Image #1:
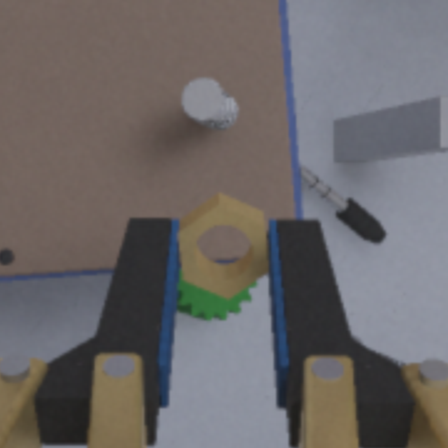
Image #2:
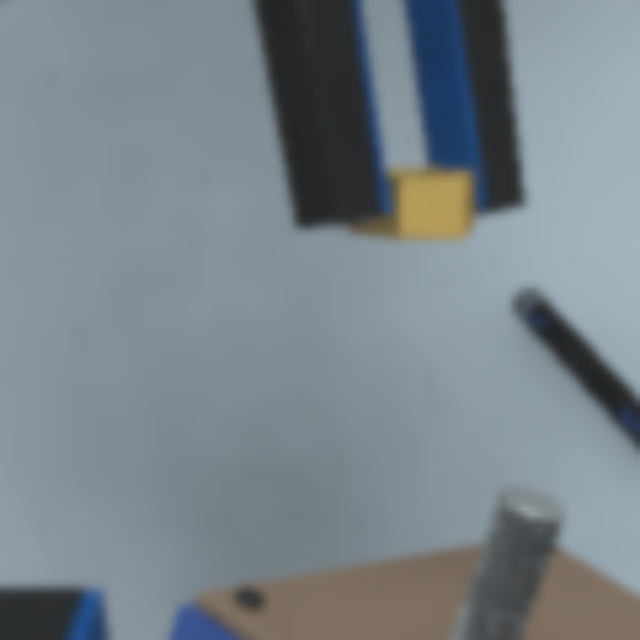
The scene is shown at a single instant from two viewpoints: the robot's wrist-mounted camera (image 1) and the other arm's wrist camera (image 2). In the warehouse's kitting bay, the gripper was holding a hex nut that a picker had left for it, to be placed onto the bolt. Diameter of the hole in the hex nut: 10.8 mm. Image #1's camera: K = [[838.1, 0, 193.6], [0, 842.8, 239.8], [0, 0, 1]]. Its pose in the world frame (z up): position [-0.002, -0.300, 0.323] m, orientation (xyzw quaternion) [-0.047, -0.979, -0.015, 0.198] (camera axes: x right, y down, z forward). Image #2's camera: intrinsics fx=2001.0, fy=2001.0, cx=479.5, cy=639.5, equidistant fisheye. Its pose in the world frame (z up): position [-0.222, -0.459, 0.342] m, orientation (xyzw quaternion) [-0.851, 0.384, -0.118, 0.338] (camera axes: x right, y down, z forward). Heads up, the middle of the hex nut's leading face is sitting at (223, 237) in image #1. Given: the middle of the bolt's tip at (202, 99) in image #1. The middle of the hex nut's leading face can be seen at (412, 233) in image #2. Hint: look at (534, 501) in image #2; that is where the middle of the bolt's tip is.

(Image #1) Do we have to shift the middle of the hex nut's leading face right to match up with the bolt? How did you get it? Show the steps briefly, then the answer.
Leading end at (223, 237), bolt at (202, 99)
Gap along the axis ≈ 27.6 mm
Pushed straight on, it lands at (237, 230)
Its miss has a component of 35.3 px right
Scale that way ≈ 4.4 px/mm
Offset = 35.3 / 4.4 = 8.0 mm
Answer: no

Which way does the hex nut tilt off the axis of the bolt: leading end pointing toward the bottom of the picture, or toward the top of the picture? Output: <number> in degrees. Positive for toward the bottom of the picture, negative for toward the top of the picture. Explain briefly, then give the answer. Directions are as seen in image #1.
Leading end at (223, 237)
10 mm back along its center line: (223, 255)
If it were straight, that would be at (217, 241)
The difference has a component of 14.8 px toward the bottom of the picture
At about 5.51 px/mm, that's 14.8 / 5.51 = 2.7 mm
Its rear end leans asin(2.7 / 10) = 16° that way, so its leading end points toward the top of the picture
Answer: -16

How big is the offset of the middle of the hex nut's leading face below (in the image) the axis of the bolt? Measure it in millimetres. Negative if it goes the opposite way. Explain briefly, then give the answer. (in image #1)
Leading end at (223, 237), bolt at (202, 99)
Gap along the axis ≈ 27.6 mm
Pushed straight on, it lands at (237, 230)
Its miss has a component of 131.4 px toward the bottom of the picture
Scale that way ≈ 4.47 px/mm
Offset = 131.4 / 4.47 = 29.4 mm
Answer: +29.4
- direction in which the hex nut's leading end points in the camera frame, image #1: [0.04, -0.33, 0.94]
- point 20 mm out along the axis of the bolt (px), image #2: (580, 368)
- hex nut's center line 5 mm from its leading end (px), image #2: (413, 197)
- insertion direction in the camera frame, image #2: [-0.30, 0.87, 0.39]
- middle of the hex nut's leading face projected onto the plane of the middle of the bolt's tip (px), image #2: (355, 412)
